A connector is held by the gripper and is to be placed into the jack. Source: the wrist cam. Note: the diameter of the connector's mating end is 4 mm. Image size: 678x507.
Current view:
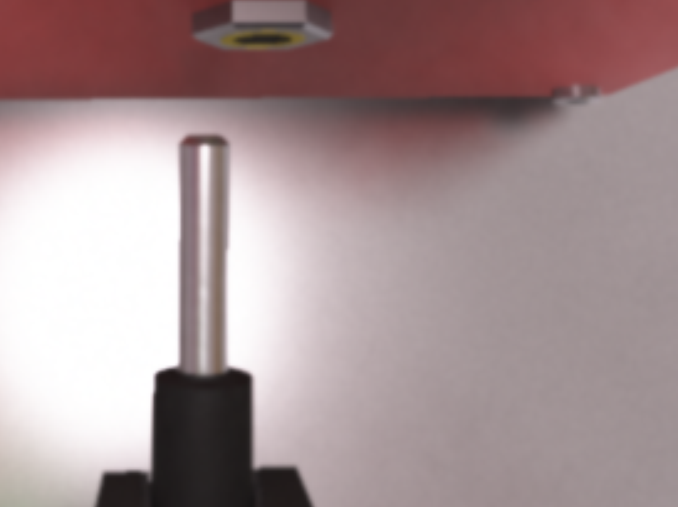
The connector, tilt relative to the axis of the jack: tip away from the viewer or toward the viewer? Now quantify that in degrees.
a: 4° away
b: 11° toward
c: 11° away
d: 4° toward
b
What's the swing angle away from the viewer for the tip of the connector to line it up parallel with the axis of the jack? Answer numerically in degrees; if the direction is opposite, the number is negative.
+11
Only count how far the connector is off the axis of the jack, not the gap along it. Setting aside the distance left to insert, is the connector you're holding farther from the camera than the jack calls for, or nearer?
Farther
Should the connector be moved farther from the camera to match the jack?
No
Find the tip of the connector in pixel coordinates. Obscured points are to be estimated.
[204, 135]
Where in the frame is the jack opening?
[262, 39]
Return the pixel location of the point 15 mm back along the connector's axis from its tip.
[202, 335]
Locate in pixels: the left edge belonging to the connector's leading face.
[186, 135]
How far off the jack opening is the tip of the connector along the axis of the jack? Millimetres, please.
7.1 mm
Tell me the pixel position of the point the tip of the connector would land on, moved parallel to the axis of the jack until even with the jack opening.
[202, 45]
